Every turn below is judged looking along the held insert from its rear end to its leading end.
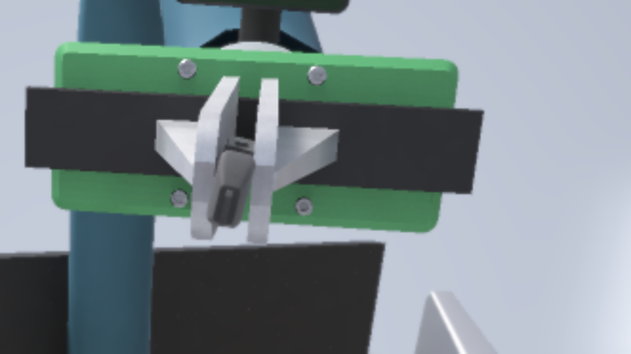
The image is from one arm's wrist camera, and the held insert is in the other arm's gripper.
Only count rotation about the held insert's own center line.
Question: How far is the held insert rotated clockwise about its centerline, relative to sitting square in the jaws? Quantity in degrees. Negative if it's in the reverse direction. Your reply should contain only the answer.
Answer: -10
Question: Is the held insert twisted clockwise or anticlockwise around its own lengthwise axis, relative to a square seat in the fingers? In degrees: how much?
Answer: 10° anticlockwise
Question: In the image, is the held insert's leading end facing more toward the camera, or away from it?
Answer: toward
